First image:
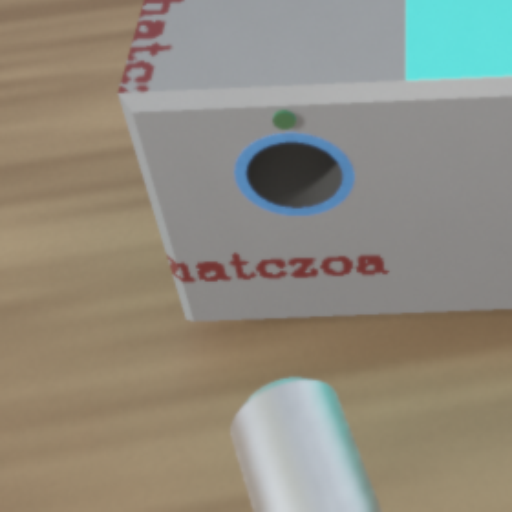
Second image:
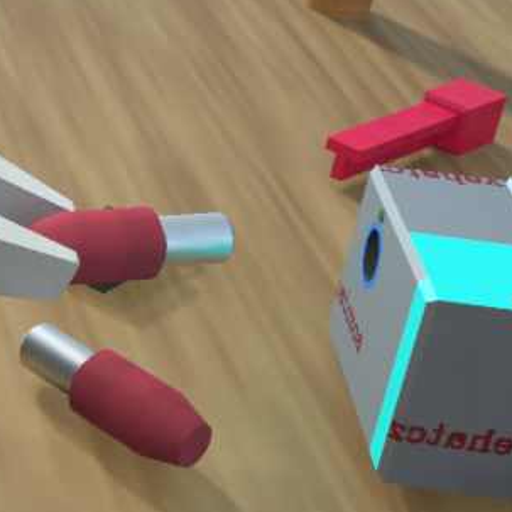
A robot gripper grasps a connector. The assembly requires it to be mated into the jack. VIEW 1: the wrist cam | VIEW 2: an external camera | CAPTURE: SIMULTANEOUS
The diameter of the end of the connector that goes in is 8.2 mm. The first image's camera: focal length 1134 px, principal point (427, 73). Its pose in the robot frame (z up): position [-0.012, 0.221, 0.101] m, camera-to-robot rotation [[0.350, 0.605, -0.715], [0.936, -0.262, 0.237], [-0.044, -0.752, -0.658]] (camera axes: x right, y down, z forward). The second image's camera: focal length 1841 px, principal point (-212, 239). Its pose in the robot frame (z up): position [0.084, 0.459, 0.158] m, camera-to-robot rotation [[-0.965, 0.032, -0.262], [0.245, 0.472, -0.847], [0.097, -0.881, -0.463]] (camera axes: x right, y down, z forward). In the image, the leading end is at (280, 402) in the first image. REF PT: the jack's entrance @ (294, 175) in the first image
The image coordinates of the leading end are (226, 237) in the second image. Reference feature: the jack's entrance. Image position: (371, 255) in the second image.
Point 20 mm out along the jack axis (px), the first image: (275, 363)
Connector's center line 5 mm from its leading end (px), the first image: (299, 459)
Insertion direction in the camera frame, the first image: [-0.02, -0.66, 0.75]
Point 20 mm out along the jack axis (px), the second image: (247, 239)
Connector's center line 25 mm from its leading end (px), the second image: (84, 247)
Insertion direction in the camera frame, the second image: [0.99, 0.13, -0.04]
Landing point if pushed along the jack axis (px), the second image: (372, 256)
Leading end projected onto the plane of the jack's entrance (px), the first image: (301, 174)

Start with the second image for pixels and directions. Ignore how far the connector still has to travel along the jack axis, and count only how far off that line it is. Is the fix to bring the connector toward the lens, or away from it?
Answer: Away from the lens, 0.6 mm.

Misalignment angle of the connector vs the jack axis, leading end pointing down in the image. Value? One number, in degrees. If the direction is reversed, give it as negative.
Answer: -10

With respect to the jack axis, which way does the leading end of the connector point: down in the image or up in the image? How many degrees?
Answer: Up, 10°

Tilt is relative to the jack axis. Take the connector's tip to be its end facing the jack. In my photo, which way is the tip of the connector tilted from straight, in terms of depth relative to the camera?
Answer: Away from the camera

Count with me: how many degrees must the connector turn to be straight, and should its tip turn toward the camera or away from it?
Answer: 18 degrees, toward the camera.

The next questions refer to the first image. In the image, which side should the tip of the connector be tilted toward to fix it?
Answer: Right

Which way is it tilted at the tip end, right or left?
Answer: left
